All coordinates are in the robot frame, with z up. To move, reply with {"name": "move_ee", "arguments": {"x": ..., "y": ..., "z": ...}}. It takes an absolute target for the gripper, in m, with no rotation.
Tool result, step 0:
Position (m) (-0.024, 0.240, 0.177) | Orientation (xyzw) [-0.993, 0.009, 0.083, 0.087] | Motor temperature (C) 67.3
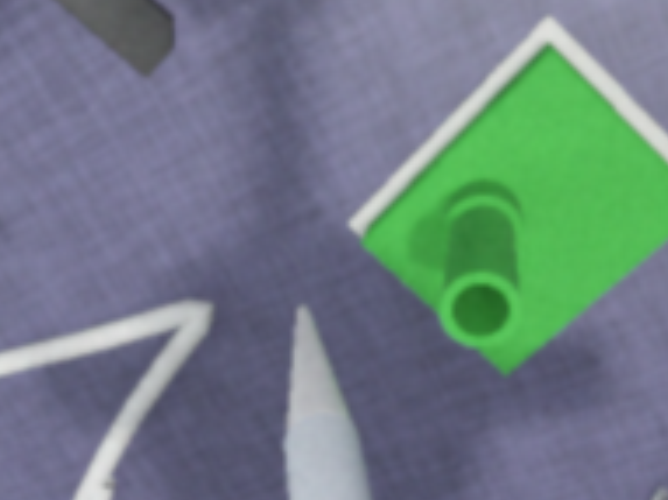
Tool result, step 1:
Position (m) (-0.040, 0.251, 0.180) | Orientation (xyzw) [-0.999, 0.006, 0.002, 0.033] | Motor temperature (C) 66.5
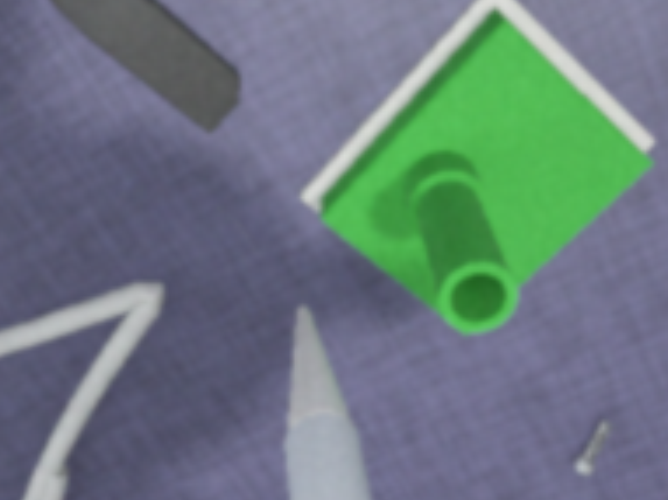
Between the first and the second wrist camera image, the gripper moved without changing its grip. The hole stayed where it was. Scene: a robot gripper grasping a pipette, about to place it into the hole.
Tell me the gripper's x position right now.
-0.040 m
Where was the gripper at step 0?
(-0.024, 0.240, 0.177)
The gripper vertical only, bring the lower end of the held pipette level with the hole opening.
{"name": "move_ee", "arguments": {"x": -0.040, "y": 0.251, "z": 0.180}}
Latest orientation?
[-0.999, 0.006, 0.002, 0.033]
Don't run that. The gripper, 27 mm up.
{"name": "move_ee", "arguments": {"x": -0.040, "y": 0.251, "z": 0.207}}
